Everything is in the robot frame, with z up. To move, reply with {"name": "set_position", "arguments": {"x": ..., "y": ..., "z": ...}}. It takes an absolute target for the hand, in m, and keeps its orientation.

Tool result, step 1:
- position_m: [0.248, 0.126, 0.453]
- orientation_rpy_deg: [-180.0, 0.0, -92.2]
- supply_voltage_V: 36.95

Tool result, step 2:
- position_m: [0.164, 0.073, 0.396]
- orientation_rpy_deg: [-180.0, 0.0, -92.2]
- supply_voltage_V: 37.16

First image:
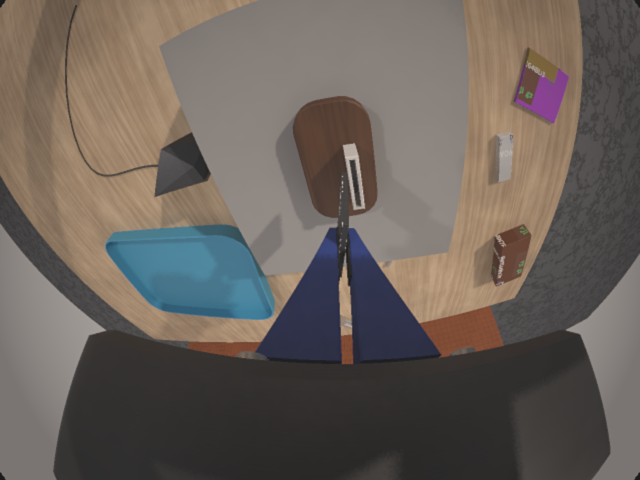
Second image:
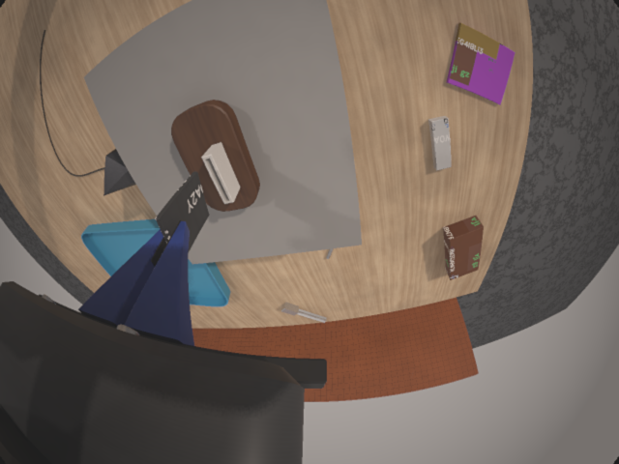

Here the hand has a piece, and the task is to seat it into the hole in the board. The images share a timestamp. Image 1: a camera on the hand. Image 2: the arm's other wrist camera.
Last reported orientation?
[-180.0, 0.0, -92.2]
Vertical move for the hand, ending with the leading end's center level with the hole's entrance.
{"name": "set_position", "arguments": {"x": 0.164, "y": 0.073, "z": 0.389}}
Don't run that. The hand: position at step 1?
[0.248, 0.126, 0.453]
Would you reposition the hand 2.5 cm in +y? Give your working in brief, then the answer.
Now at [0.164, 0.073, 0.396]
Move by [0.000, 0.025, 0.000]
x: 0.164 + 0.000 = 0.164
y: 0.073 + 0.025 = 0.098
z: 0.396 + 0.000 = 0.396
Answer: {"name": "set_position", "arguments": {"x": 0.164, "y": 0.098, "z": 0.396}}
